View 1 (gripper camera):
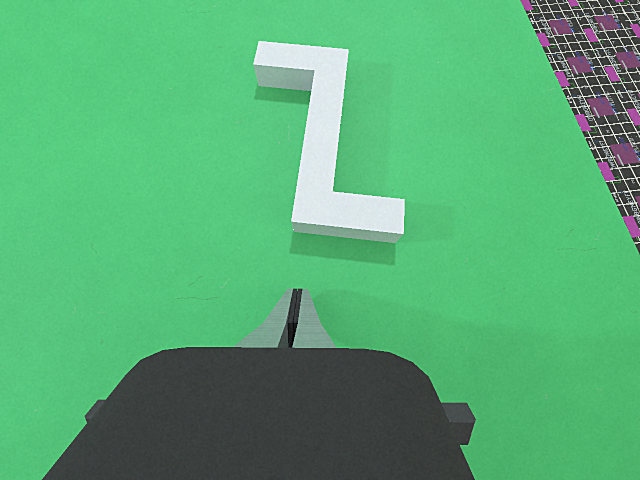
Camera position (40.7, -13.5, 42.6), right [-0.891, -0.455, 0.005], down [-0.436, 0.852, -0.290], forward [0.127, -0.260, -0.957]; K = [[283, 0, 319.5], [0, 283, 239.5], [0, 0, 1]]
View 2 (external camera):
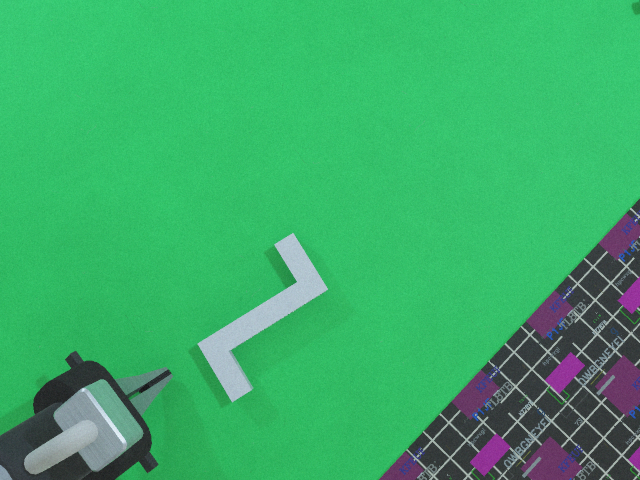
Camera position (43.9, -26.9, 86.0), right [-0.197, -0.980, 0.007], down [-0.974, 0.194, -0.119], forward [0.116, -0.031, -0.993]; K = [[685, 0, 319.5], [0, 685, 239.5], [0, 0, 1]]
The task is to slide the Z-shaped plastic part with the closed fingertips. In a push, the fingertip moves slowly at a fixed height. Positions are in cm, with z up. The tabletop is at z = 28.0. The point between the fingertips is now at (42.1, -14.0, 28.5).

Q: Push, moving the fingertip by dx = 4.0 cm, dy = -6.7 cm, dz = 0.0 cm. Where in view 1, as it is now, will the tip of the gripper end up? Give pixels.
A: (291, 160)

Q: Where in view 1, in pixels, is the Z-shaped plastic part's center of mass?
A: (322, 135)

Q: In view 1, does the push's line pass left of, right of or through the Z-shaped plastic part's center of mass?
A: Left of it

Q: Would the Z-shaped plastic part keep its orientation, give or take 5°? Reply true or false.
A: false
